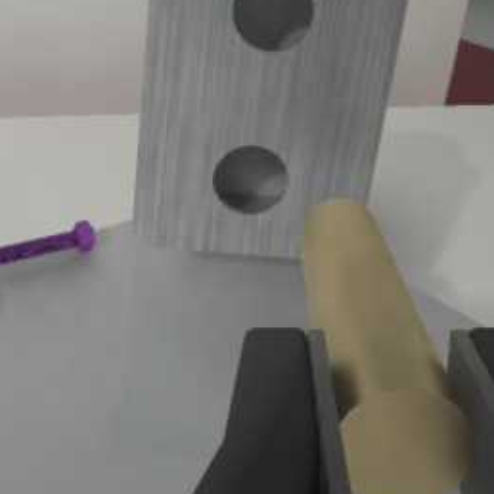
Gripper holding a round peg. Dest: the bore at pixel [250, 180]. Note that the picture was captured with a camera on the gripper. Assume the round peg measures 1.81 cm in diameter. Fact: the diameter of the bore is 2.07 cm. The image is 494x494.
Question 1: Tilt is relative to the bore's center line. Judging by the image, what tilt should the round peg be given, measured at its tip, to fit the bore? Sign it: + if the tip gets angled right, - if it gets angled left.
-2°

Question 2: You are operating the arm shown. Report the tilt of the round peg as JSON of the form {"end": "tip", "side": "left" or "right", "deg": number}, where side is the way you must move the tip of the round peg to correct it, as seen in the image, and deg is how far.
{"end": "tip", "side": "left", "deg": 2}

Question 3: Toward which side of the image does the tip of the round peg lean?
Right

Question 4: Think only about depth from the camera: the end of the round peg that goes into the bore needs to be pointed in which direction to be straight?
Toward the camera

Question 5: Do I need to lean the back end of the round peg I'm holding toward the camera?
No.

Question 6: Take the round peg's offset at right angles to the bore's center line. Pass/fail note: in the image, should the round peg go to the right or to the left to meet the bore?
To the left
